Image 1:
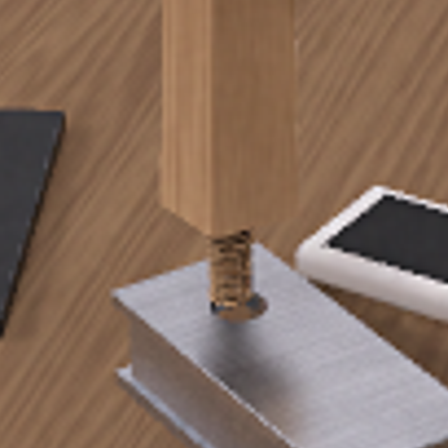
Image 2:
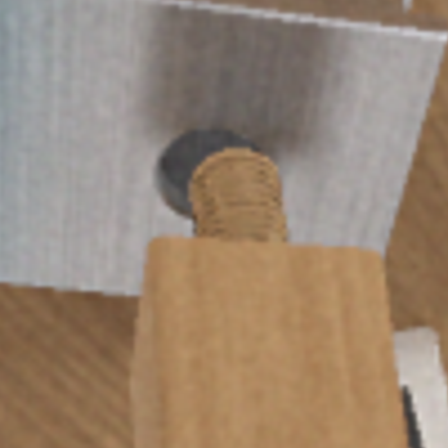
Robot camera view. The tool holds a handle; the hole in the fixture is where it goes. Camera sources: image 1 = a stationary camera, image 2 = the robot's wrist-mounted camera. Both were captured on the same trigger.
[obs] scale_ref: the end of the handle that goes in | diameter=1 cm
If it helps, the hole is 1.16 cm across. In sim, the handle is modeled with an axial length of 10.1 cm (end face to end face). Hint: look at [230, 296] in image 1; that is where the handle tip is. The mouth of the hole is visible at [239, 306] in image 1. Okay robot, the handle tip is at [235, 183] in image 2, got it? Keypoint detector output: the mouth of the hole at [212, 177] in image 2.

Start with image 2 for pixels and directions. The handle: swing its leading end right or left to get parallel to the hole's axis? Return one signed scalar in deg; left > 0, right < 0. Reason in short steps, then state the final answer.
Leading end at [235, 183]
30 mm back along its center line: [258, 399]
If it were straight, that would be at [241, 385]
The difference has a component of 16.6 px right
At about 10.46 px/mm, that's 16.6 / 10.46 = 1.6 mm
Its rear end leans asin(1.6 / 30) = 3° that way, so its leading end points left
Answer: -3
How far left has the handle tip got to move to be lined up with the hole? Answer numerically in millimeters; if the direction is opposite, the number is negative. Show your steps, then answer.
Leading end at [235, 183], hole at [212, 177]
Gap along the axis ≈ 1.3 mm
Pushed straight in, it lands at [235, 175]
Its miss has a component of 23.2 px right
Scale that way ≈ 9.22 px/mm
Offset = 23.2 / 9.22 = 2.5 mm
Answer: 2.5
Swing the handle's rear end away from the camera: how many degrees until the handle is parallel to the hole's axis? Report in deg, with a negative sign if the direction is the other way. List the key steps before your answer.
If it were straight, the handle would be seen about 38° from end-on
It's seen about 42° from end-on
Its rear end leans 42 - 38 = 4° away from the camera, so its leading end points toward the camera
Answer: -4
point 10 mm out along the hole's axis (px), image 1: [238, 265]
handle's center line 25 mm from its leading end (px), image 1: [230, 188]
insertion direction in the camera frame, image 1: [0.02, 0.78, 0.62]
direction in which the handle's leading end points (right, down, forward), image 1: [0.00, 0.83, 0.55]
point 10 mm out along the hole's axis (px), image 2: [213, 238]
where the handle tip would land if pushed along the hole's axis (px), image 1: [231, 302]
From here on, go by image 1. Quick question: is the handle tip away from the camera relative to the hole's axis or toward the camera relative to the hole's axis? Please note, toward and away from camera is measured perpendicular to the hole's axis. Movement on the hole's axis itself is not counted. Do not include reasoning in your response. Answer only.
away
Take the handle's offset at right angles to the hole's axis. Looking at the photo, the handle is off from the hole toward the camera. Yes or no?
No
